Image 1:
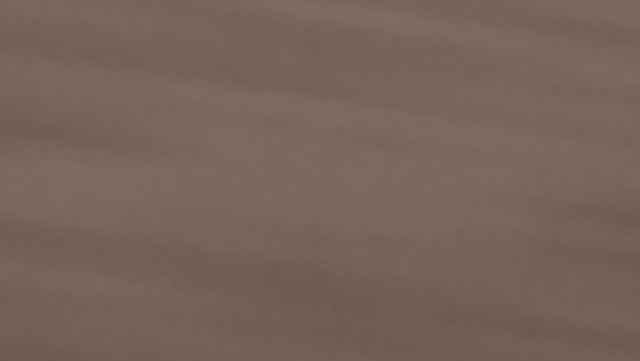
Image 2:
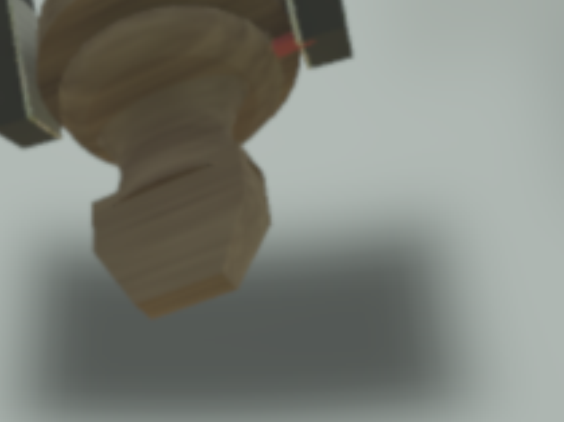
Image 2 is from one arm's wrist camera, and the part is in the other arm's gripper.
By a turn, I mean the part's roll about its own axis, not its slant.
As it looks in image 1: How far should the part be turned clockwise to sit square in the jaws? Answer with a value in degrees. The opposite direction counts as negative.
-11.2
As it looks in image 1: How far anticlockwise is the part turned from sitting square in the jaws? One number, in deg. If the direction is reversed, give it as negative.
-11.2
